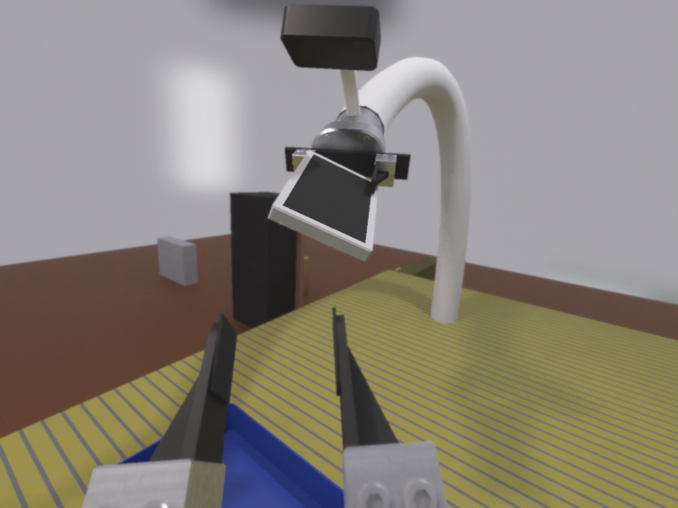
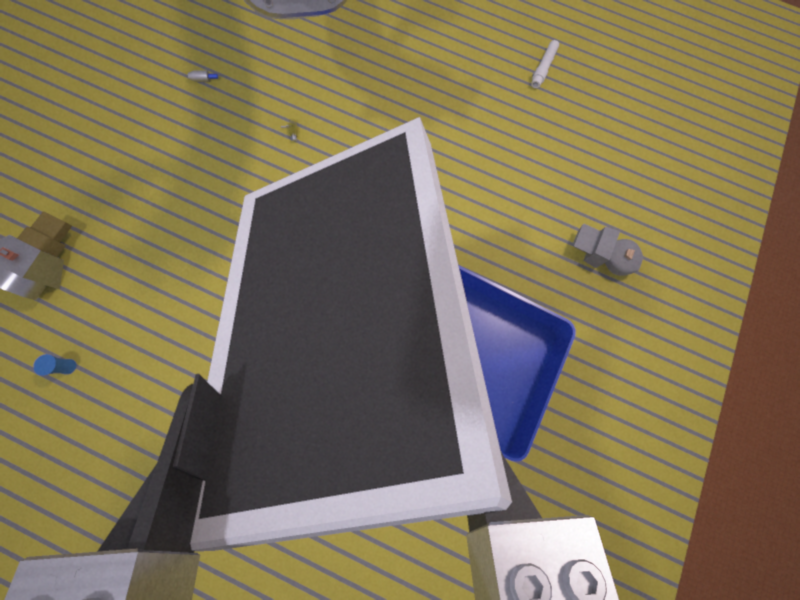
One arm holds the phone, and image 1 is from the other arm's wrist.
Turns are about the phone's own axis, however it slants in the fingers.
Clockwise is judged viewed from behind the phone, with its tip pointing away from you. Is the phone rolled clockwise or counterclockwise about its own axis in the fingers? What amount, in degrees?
counterclockwise, 24°
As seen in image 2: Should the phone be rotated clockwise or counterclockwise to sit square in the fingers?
clockwise
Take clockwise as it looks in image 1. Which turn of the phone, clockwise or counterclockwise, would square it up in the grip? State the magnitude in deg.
counterclockwise, 24°
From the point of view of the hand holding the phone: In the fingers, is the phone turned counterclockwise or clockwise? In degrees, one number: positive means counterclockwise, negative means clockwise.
24
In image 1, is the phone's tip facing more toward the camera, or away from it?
toward
